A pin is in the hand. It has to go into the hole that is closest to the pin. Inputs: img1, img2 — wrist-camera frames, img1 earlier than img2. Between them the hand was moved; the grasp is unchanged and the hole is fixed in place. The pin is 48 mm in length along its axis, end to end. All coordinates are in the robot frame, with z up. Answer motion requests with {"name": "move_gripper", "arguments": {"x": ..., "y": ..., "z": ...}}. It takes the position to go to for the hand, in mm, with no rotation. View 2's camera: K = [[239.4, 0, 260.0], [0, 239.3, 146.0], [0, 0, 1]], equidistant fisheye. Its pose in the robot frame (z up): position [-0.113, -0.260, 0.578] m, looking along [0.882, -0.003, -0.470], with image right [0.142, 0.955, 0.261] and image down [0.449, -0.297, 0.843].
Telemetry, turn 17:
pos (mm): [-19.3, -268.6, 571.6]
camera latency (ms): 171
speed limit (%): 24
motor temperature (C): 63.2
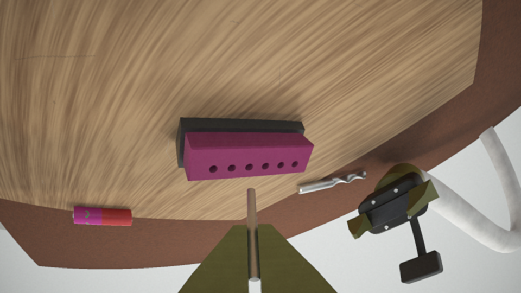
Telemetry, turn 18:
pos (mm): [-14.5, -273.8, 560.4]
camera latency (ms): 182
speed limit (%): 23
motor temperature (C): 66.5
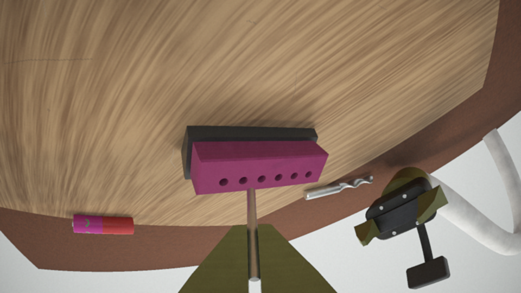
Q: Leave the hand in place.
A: {"name": "move_gripper", "arguments": {"x": -14.5, "y": -273.8, "z": 560.4}}
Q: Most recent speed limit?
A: 23%
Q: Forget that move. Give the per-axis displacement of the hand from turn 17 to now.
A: [4.8, -5.2, -11.2]
